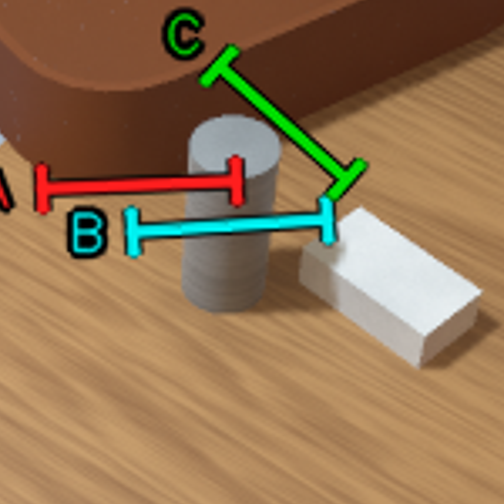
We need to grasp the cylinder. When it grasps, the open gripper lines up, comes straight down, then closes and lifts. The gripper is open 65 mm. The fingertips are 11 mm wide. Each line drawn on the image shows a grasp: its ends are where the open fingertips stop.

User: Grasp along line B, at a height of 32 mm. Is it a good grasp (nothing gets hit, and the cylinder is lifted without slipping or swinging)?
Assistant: Yes
